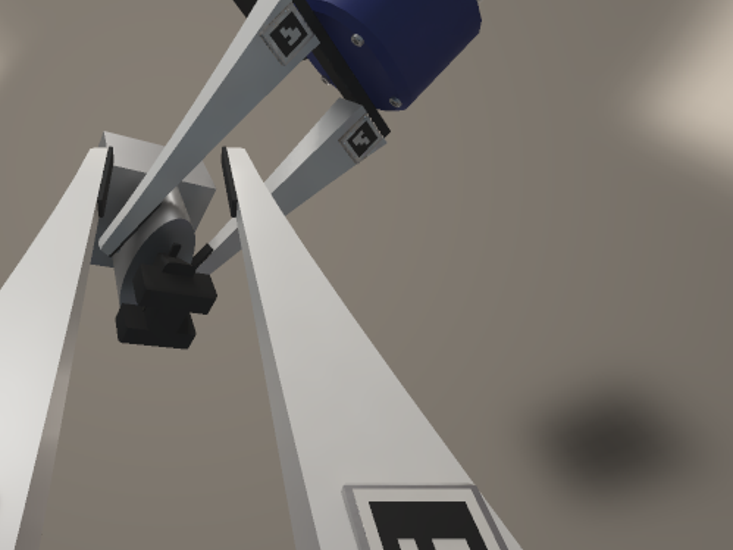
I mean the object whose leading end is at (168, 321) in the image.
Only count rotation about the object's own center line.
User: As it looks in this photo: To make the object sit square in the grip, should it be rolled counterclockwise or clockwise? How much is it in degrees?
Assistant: 28.5 deg clockwise
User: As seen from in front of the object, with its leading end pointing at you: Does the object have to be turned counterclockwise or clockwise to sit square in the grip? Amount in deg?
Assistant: 28.5 deg clockwise
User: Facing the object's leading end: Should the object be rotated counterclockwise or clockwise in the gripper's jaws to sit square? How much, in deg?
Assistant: 28.5 deg clockwise
